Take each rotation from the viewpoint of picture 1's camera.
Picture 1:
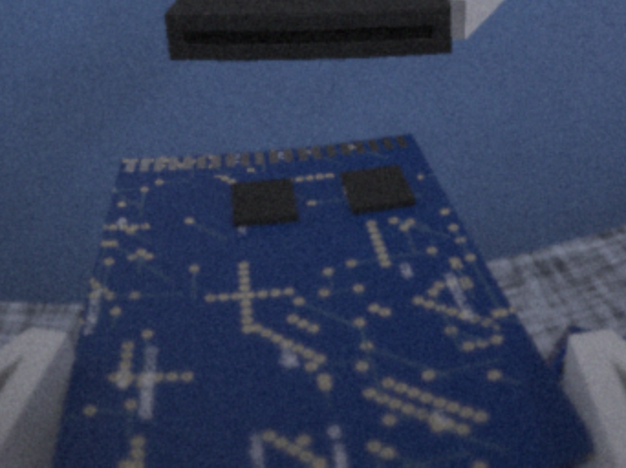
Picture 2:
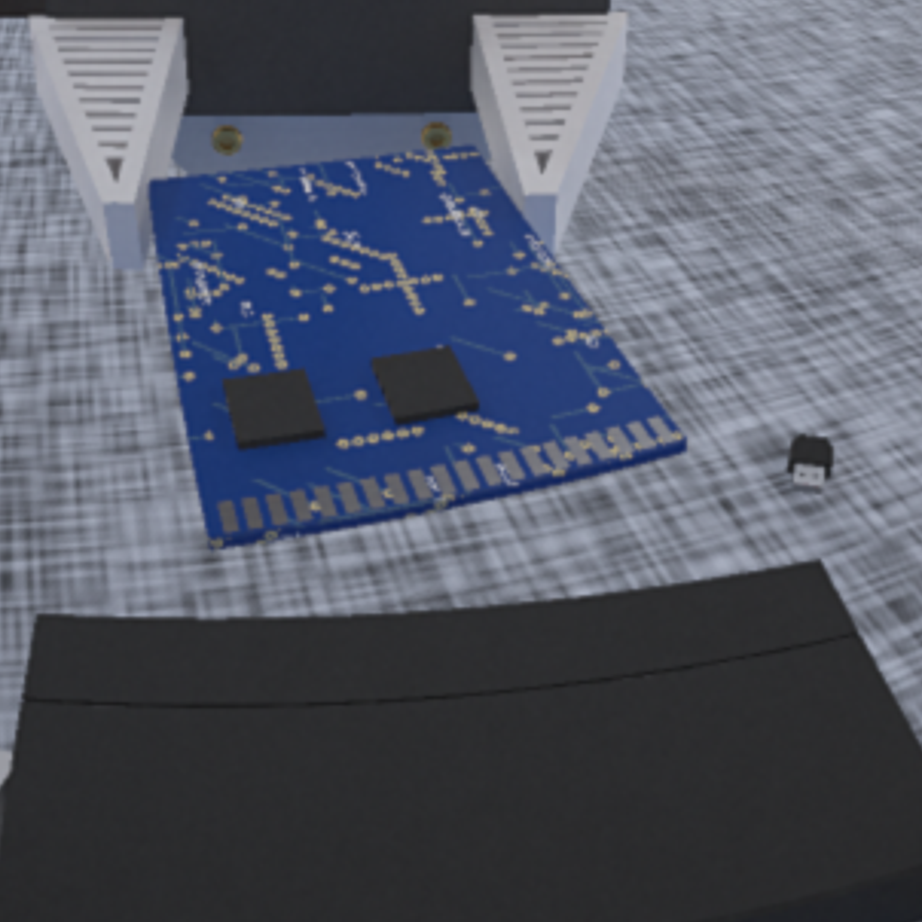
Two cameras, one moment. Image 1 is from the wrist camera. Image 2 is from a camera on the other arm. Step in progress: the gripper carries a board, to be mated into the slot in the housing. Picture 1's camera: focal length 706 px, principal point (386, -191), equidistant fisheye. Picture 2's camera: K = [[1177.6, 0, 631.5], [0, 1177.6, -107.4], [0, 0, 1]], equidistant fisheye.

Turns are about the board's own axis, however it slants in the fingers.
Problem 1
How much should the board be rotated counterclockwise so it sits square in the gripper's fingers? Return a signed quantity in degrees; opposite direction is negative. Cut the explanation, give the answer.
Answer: 0
